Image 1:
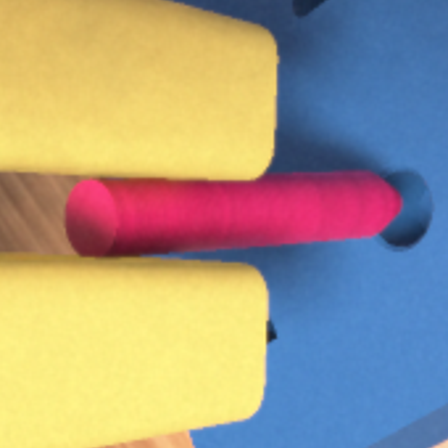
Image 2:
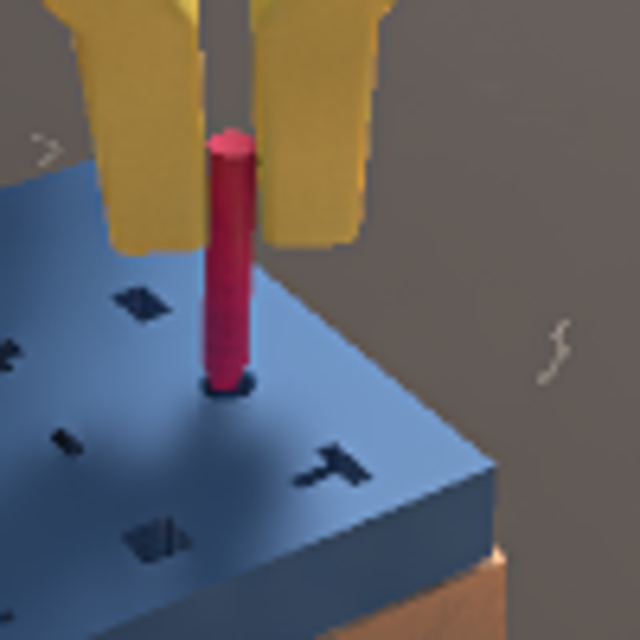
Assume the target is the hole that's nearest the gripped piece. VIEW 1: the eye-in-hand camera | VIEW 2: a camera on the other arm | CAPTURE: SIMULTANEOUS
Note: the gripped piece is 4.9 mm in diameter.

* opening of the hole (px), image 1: [398, 208]
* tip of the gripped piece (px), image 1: [389, 202]
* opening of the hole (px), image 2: [227, 383]
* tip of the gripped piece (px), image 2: [223, 385]
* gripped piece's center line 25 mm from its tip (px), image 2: [232, 181]
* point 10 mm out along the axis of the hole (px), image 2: [223, 303]
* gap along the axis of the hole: 0.2 mm
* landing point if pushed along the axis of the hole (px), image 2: [223, 387]
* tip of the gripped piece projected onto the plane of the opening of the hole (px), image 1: [391, 202]
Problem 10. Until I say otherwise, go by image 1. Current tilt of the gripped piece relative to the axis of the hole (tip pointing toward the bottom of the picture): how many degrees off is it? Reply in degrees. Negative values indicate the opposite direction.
-4
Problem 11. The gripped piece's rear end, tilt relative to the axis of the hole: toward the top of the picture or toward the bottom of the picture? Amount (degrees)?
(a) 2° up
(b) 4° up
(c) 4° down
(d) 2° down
c
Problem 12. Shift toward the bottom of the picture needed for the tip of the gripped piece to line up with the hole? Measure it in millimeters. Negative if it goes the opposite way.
+0.4
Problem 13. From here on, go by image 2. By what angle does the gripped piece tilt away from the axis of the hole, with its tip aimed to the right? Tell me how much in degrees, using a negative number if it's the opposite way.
-4
